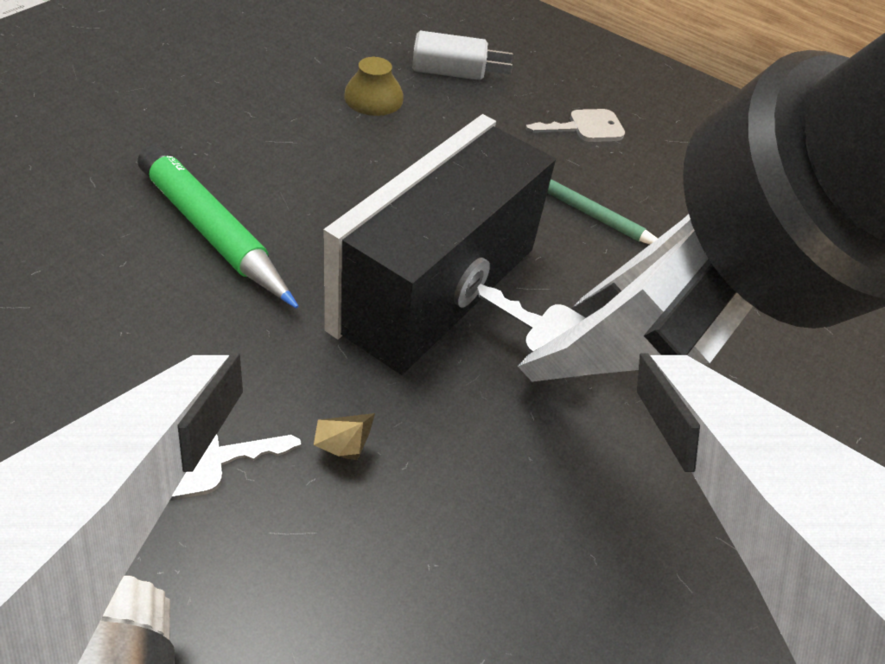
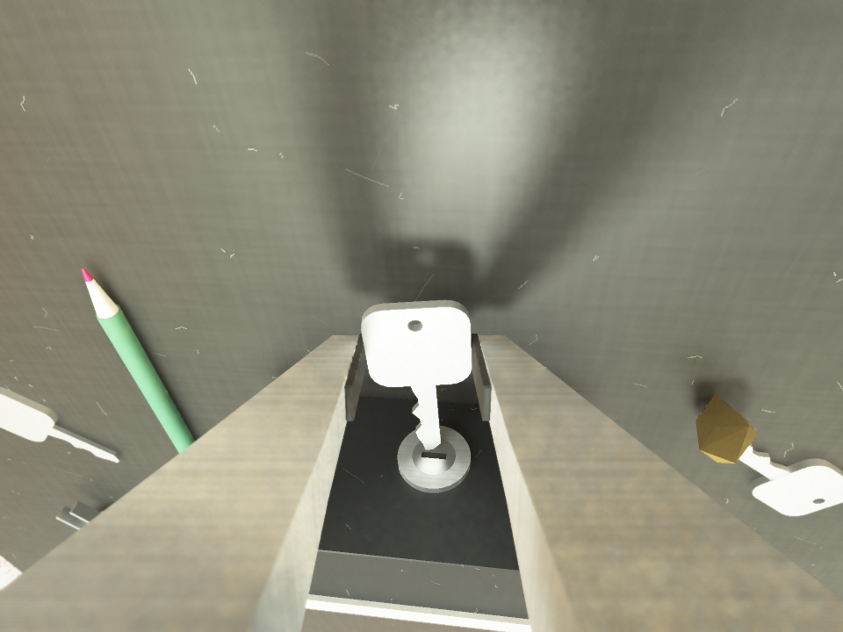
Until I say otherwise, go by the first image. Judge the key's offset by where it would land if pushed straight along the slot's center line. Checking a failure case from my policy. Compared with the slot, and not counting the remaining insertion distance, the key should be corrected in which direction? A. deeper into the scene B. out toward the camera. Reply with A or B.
B
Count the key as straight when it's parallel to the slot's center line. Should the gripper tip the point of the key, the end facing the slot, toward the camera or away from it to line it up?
Away from it
